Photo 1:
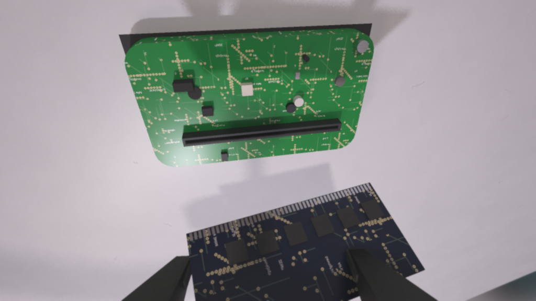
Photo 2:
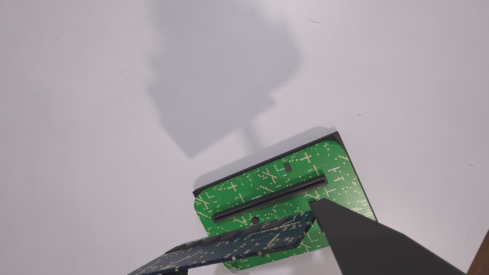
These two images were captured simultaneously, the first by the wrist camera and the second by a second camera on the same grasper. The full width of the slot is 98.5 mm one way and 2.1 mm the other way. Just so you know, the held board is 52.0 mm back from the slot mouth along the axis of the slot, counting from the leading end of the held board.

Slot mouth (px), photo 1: (265, 134)
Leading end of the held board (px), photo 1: (286, 206)
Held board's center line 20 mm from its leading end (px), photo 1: (301, 244)
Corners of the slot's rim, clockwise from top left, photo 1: (189, 140), (335, 126), (335, 129), (189, 143)
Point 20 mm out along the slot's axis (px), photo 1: (270, 153)
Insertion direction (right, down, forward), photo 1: [-0.17, -0.59, 0.79]
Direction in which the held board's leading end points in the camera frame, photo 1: [-0.31, -0.77, 0.56]
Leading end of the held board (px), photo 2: (242, 228)
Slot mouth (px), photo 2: (265, 202)
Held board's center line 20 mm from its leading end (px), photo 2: (224, 242)
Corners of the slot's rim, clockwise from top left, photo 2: (215, 218), (321, 180), (322, 183), (217, 220)
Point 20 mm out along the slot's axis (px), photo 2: (261, 214)
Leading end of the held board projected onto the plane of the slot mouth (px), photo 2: (257, 192)
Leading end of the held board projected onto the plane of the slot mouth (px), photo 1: (269, 147)
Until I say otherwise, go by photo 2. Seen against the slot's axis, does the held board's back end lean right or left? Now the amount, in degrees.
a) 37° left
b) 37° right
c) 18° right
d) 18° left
d
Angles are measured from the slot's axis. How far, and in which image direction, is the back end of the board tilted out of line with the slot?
18° to the left
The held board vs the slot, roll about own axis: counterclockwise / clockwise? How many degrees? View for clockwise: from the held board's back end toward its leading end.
0°
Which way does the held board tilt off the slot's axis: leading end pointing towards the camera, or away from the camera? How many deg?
6° away
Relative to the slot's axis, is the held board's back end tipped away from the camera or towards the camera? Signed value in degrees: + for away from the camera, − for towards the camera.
-6
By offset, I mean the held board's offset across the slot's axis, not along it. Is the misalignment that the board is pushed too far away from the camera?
No
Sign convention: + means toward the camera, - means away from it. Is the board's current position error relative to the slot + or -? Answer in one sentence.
The error is +.
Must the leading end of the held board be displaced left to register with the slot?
No
